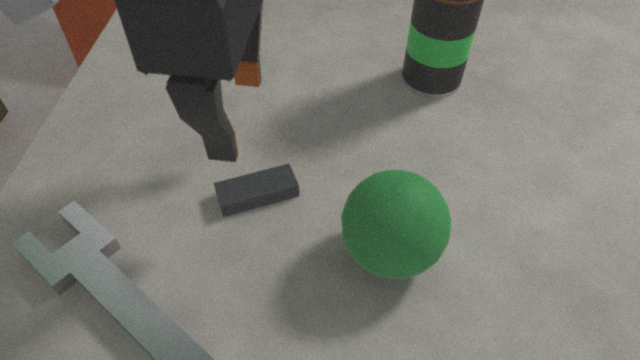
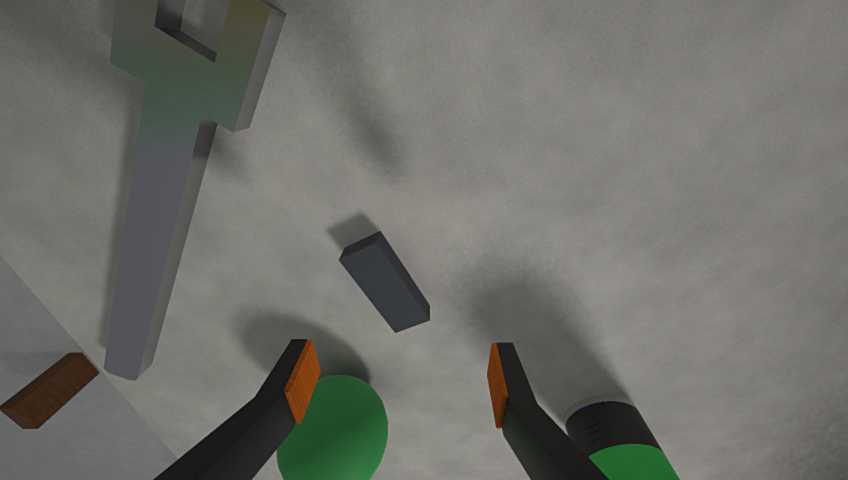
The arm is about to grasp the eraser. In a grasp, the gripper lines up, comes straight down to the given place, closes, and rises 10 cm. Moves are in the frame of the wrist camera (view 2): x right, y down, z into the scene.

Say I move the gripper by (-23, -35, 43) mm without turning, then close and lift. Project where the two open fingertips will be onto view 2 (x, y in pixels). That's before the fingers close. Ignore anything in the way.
(302, 254) and (425, 255)

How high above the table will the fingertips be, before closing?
9 mm

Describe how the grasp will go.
It's held firmly, and lifts cleanly.

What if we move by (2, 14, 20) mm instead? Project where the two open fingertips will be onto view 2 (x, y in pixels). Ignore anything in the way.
(338, 369) and (483, 372)

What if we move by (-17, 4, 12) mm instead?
(285, 355) and (440, 357)

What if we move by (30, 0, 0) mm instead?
(398, 355) and (571, 358)

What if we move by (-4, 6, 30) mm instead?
(331, 344) and (466, 347)
